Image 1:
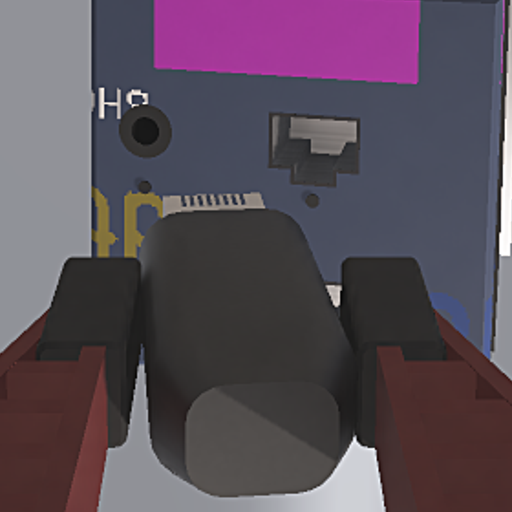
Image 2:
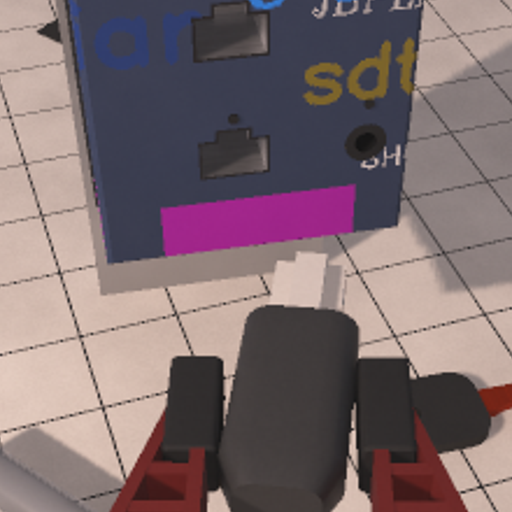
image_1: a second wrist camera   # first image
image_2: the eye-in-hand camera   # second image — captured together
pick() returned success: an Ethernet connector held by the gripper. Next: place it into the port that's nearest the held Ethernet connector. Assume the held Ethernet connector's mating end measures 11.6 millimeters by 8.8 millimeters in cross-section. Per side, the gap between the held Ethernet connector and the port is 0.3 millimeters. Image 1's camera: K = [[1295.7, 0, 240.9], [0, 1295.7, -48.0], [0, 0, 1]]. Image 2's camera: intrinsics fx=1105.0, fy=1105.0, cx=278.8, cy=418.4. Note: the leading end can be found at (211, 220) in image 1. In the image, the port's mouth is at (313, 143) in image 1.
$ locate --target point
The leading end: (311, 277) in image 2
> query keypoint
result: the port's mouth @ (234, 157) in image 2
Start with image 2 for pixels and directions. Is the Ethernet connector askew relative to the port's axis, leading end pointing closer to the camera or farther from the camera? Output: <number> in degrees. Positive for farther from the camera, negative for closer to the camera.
6.5
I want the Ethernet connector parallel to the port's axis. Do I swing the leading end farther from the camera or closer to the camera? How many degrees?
6.5° closer
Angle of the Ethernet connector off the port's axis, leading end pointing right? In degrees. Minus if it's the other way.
17.5
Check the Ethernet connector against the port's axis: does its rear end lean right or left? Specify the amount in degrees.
17.5° left
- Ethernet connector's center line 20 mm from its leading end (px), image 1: (227, 289)
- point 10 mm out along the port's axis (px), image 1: (302, 162)
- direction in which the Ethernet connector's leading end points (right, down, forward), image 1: [-0.11, -0.16, 0.98]
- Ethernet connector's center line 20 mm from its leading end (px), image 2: (298, 360)
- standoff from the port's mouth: 0.036 m
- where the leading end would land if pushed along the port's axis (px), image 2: (269, 152)
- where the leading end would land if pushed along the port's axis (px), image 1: (268, 141)
